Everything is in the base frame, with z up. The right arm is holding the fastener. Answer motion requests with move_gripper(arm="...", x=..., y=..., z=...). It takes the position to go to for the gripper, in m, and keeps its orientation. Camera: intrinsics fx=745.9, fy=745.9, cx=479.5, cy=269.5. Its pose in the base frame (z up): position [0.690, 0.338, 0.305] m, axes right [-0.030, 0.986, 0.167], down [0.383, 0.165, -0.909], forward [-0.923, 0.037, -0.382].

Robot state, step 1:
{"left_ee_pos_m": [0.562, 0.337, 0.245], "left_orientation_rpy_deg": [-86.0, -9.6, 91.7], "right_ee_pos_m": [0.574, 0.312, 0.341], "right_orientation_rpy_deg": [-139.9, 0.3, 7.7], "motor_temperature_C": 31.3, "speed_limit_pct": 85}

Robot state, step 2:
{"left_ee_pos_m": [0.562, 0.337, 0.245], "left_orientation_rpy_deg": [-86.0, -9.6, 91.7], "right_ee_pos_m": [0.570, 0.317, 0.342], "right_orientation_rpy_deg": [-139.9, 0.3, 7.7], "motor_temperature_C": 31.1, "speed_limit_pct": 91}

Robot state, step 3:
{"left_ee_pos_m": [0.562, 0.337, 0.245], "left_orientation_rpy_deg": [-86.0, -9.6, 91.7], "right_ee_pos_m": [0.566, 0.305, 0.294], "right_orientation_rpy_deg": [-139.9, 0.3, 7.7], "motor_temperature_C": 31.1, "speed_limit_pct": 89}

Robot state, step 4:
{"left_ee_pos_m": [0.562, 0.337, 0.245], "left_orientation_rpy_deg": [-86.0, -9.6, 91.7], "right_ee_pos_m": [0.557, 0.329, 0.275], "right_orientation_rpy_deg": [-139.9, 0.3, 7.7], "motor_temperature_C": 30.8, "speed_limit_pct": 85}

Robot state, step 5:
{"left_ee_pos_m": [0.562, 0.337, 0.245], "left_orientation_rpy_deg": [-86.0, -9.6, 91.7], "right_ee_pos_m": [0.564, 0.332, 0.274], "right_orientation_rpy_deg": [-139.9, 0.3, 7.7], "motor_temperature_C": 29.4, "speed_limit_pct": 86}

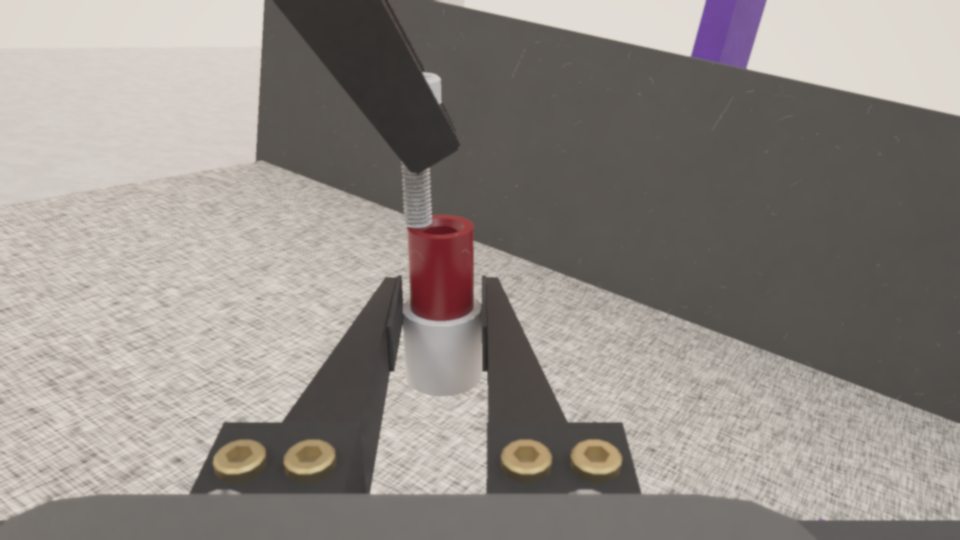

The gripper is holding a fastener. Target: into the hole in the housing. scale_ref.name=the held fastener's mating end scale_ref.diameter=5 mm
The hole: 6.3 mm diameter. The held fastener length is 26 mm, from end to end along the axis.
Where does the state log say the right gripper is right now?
[0.564, 0.332, 0.274]
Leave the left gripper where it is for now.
move_gripper(arm="left", x=0.562, y=0.337, z=0.245)
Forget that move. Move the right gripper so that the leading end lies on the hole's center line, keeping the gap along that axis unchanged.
move_gripper(arm="right", x=0.564, y=0.336, z=0.275)
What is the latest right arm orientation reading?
[-139.9, 0.3, 7.7]
